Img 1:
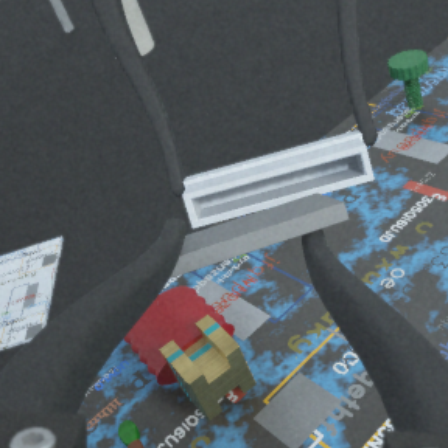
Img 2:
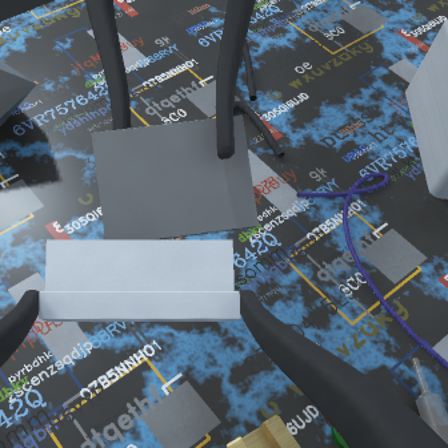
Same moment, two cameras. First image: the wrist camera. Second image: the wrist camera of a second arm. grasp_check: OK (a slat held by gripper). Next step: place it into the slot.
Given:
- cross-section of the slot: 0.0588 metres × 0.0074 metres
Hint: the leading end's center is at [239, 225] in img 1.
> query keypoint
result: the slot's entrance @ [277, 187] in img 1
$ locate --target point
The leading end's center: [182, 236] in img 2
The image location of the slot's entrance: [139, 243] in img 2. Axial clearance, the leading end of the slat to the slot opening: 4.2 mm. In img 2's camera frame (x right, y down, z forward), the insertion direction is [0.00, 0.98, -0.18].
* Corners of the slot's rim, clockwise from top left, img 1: [191, 199], [360, 153], [365, 174], [197, 220]
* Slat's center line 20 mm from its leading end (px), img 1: [243, 233]
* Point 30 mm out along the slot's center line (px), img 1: [279, 207]
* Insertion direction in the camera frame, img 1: [0.04, -0.21, 0.98]
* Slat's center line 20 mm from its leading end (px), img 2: [174, 183]
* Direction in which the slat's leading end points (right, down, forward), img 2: [0.13, 0.99, -0.06]
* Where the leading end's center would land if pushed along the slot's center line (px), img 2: [182, 247]
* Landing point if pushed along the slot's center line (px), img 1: [239, 222]
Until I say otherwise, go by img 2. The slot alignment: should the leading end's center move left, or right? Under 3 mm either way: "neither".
Left
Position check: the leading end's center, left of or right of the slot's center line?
Right
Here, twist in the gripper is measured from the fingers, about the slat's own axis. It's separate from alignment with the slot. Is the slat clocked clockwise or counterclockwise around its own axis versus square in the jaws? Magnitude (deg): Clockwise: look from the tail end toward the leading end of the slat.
21° counterclockwise
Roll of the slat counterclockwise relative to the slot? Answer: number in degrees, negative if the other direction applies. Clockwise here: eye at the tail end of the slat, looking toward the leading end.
2
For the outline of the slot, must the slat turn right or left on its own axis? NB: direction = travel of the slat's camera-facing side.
Left
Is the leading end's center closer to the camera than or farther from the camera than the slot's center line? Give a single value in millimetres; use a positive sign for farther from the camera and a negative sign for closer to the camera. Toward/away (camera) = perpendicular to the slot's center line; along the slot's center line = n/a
9
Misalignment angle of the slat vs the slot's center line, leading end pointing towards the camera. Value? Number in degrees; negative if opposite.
-7
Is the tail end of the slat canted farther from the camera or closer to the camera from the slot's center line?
Closer
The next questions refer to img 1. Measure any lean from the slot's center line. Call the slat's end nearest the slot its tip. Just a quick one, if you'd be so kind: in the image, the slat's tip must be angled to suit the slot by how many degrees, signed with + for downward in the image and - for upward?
-9°
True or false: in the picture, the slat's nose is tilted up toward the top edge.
False
